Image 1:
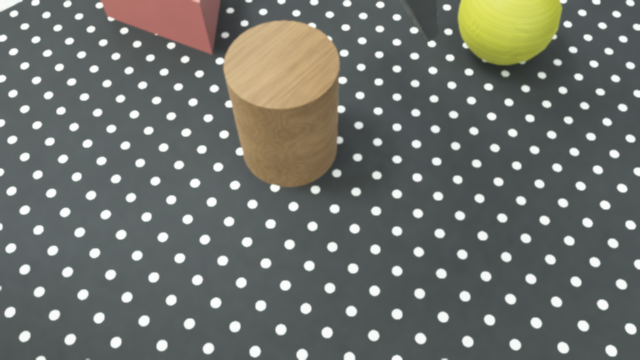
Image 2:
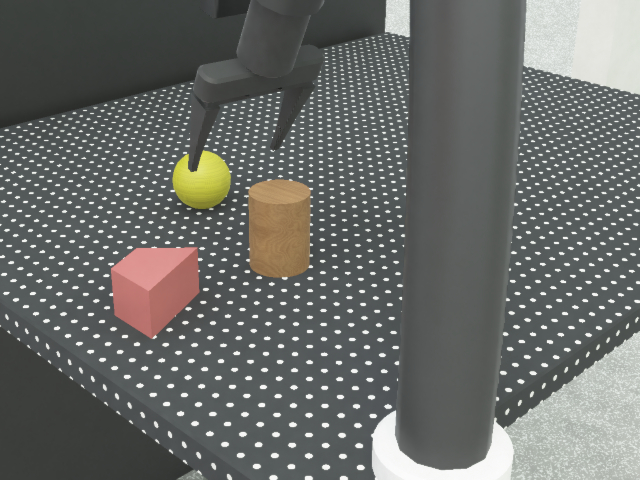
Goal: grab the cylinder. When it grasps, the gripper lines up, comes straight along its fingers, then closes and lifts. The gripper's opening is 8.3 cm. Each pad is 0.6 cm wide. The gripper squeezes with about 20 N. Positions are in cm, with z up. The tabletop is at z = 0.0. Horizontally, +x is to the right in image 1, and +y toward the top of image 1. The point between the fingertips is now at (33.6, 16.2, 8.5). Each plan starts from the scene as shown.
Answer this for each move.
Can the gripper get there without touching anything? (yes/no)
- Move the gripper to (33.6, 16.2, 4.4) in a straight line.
yes
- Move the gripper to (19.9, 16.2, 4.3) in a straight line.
no
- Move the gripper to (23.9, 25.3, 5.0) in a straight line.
yes
